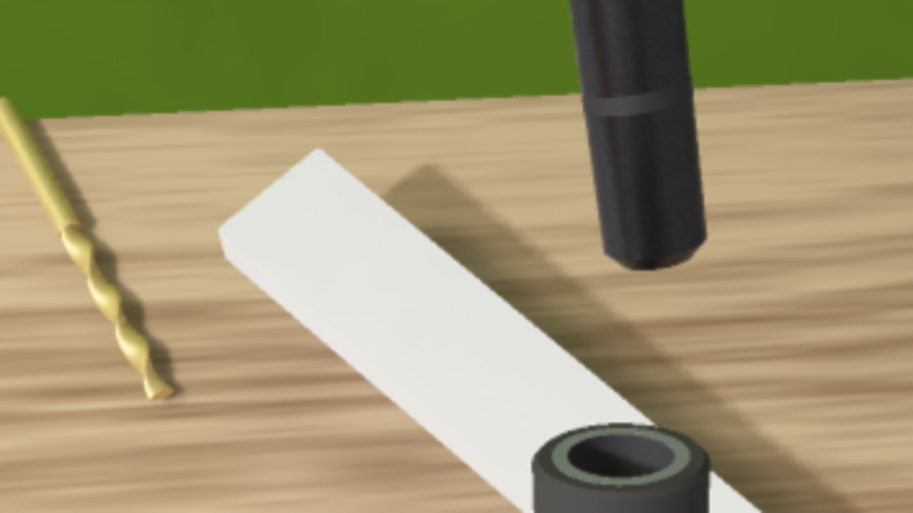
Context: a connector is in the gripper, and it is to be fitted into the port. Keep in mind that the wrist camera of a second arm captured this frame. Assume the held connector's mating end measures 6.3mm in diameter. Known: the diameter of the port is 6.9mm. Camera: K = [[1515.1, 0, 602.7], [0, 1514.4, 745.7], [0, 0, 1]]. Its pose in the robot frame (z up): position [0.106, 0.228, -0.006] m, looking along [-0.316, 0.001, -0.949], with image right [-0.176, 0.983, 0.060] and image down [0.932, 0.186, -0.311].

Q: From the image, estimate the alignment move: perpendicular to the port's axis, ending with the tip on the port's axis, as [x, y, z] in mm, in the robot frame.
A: [1.9, -1.9, 1.0]

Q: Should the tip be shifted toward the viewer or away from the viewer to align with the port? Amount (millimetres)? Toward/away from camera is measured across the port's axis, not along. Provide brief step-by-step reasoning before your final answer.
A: Tip at (657, 258), port at (621, 455)
Gap along the axis ≈ 12.0 mm
Pushed straight in, it lands at (654, 443)
Its miss has a component of 12.1 px away from the viewer
Scale that way ≈ 6.32 px/mm
Offset = 12.1 / 6.32 = 1.9 mm
=> 1.9 mm toward

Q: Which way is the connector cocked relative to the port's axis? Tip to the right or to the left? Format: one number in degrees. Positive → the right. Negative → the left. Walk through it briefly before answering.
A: Tip at (657, 258)
10 mm back along its center line: (636, 83)
If it were straight, that would be at (659, 81)
The difference has a component of 23.7 px to the left
At about 17.6 px/mm, that's 23.7 / 17.6 = 1.3 mm
Its rear end leans asin(1.3 / 10) = 7° that way, so its tip points to the right
=> 7

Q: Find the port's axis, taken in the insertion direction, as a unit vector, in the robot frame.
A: [0.59, 0.16, -0.79]

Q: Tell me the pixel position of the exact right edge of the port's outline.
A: (675, 456)

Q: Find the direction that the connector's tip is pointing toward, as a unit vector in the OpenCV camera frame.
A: [0.14, 0.82, 0.56]

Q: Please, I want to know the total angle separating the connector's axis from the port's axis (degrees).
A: 8
